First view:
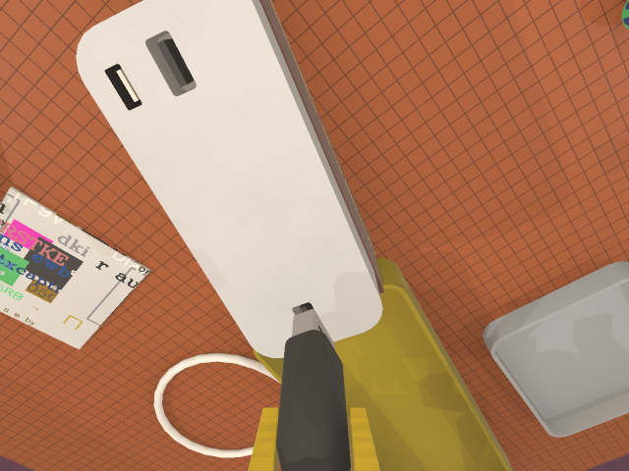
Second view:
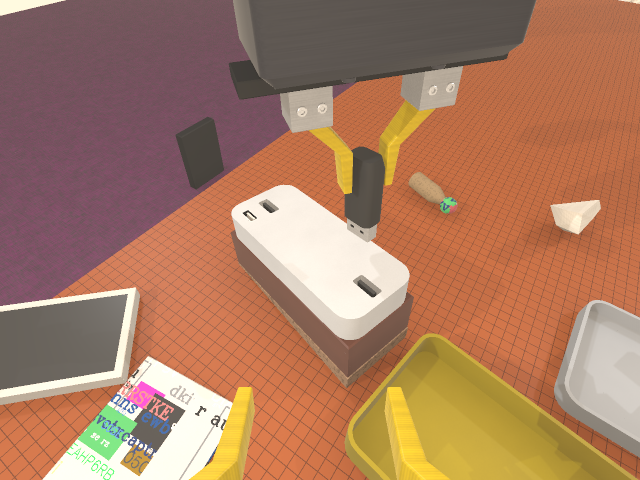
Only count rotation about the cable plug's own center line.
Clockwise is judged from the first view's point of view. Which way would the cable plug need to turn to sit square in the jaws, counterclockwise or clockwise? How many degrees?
25 deg clockwise
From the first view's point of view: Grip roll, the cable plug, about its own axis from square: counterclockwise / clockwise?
counterclockwise
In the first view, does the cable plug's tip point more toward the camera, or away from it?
away
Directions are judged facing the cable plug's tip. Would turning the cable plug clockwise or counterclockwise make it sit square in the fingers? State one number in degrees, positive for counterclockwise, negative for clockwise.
25
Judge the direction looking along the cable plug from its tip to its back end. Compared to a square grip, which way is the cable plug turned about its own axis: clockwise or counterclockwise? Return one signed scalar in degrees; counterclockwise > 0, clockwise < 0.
-25
